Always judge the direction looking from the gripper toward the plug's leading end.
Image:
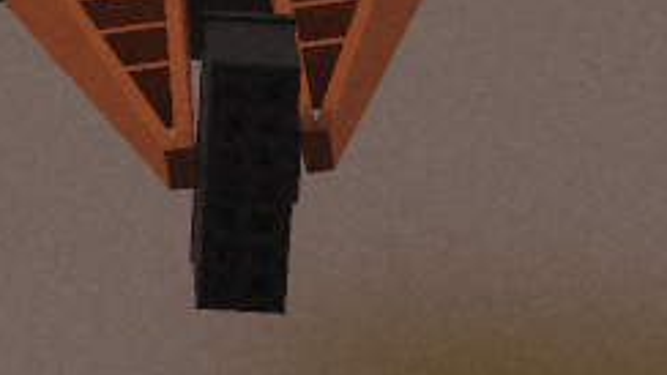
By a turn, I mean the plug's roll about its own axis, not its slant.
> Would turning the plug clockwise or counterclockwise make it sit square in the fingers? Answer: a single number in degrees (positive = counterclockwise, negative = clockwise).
-11
